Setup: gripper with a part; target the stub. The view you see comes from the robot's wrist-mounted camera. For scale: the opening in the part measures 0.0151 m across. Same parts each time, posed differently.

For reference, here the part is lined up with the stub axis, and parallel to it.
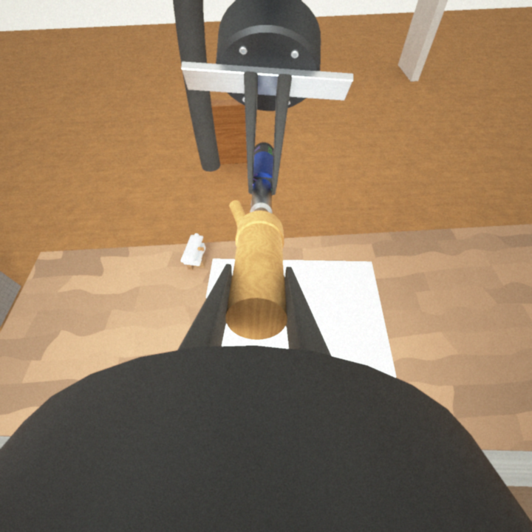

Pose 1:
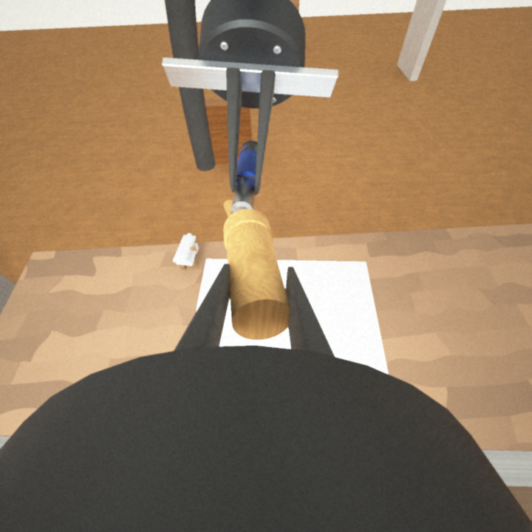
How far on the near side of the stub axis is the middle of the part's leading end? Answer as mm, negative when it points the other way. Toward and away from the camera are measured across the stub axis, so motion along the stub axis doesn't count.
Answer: 0
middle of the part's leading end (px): (246, 229)
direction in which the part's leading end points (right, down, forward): [-0.14, -0.62, 0.77]

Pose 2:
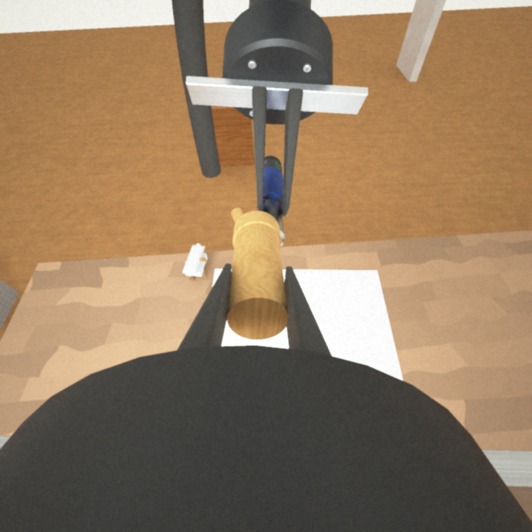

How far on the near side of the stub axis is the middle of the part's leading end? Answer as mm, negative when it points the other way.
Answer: 7
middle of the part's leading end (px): (256, 231)
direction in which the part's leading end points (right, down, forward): [-0.03, -0.60, 0.80]

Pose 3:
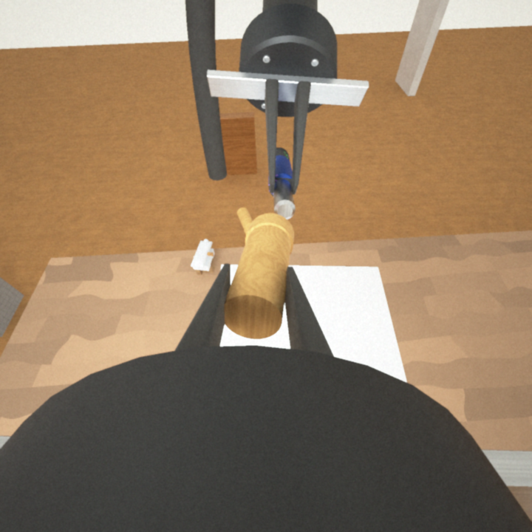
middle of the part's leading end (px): (271, 233)
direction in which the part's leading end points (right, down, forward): [0.13, -0.57, 0.81]

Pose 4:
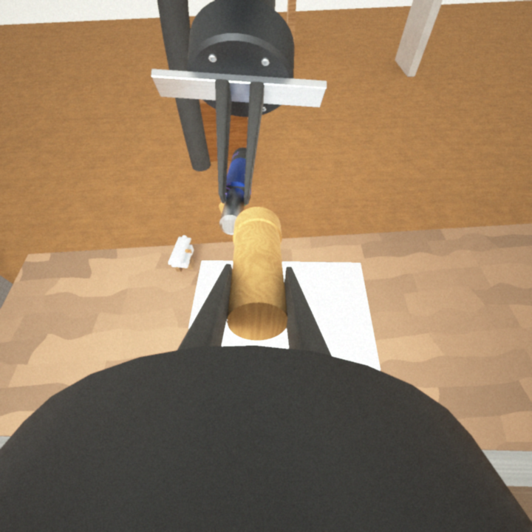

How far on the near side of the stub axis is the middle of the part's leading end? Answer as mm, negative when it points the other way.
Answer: 10
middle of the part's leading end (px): (257, 227)
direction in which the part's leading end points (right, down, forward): [-0.02, -0.65, 0.76]

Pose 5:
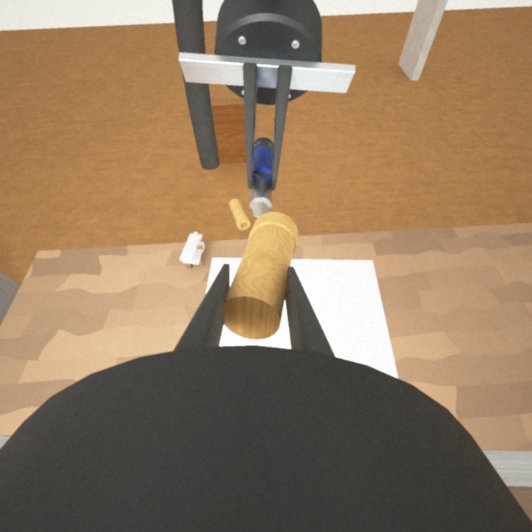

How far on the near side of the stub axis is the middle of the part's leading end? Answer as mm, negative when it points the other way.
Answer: -6
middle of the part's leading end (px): (275, 232)
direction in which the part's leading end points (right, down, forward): [0.17, -0.59, 0.79]

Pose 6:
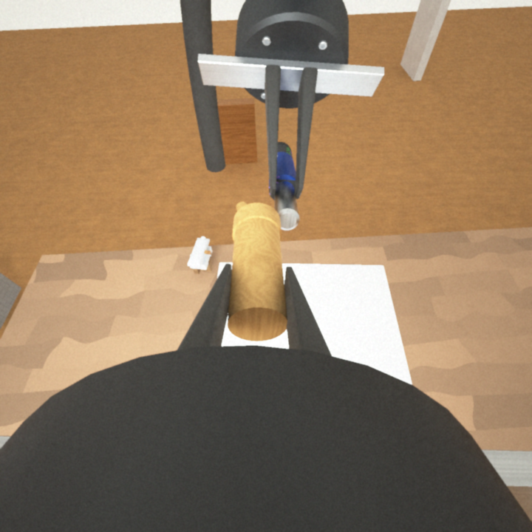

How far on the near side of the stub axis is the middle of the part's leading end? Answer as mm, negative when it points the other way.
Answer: 2
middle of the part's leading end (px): (257, 222)
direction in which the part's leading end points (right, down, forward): [-0.03, -0.71, 0.71]

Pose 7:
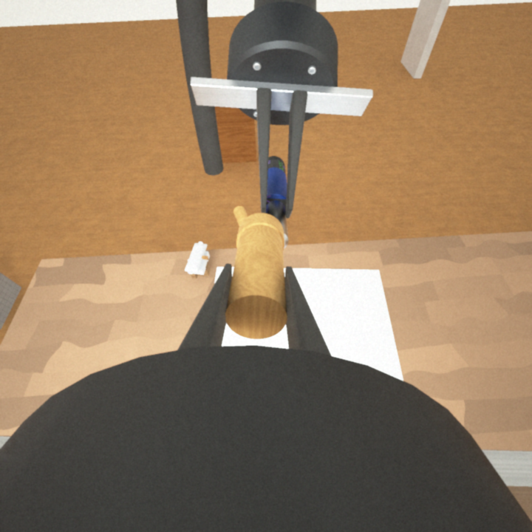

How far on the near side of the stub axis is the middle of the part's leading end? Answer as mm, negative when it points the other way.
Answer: 7
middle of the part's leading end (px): (261, 233)
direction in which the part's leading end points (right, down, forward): [0.01, -0.57, 0.82]
